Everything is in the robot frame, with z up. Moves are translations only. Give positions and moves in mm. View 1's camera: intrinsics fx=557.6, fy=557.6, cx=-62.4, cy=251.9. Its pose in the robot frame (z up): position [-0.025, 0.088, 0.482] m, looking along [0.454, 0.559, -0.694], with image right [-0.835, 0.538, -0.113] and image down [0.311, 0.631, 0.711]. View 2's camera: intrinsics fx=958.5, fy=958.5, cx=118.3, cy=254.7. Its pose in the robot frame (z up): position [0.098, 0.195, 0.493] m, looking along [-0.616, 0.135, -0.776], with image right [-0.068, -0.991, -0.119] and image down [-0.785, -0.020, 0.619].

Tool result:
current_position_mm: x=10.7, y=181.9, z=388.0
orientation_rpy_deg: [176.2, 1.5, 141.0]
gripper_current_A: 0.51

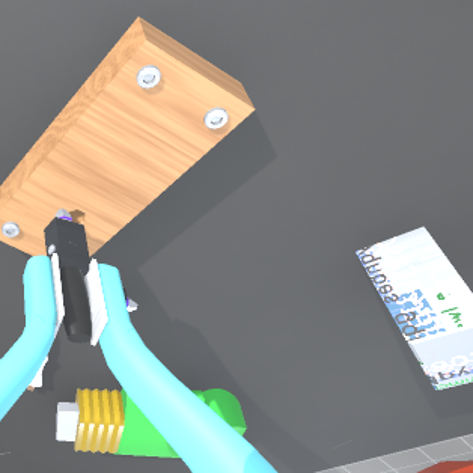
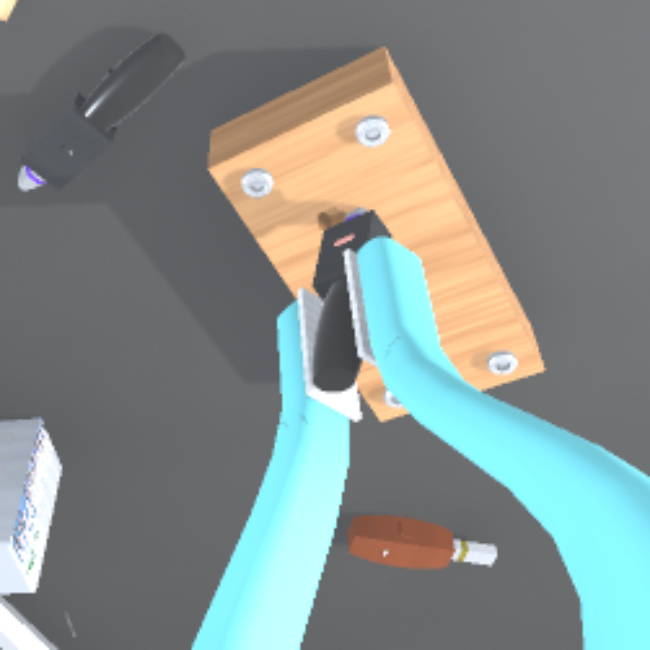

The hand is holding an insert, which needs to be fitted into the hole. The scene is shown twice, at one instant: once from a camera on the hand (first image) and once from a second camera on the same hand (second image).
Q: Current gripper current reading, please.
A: 0.51 A
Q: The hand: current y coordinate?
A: 181.9 mm
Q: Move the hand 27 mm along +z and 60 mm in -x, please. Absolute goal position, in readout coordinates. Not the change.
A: x=-49.3, y=181.9, z=415.0
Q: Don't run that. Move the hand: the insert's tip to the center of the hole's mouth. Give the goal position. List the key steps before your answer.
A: Now at x=10.7, y=181.9, z=388.0
Move by x=-2.2, y=3.9, z=-0.3
x: 10.7 - 2.2 = 8.5
y: 181.9 + 3.9 = 185.8
z: 388.0 - 0.3 = 387.7
Final answer: x=8.5, y=185.8, z=387.7
